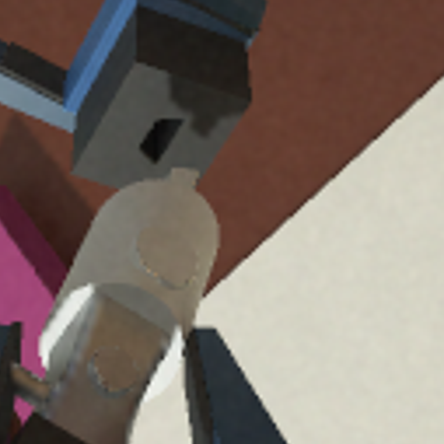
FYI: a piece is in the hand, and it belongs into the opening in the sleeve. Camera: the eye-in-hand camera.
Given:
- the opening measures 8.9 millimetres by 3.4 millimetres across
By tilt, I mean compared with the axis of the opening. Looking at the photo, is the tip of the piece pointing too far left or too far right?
It's pointing too far right.

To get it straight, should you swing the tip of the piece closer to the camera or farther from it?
closer

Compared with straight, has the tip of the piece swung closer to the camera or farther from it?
farther

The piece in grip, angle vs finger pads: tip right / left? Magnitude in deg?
right, 16°

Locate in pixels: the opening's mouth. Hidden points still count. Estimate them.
[159, 138]

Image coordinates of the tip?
[175, 185]

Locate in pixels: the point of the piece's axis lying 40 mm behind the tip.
[78, 425]

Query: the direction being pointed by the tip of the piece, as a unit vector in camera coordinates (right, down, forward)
[0.27, -0.44, 0.86]

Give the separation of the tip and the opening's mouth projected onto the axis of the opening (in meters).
0.0074 m

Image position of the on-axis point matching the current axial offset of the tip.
[159, 178]

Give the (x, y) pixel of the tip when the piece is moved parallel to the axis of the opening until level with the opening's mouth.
[174, 145]

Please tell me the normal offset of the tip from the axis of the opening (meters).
0.0024 m

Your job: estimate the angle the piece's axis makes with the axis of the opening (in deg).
17°
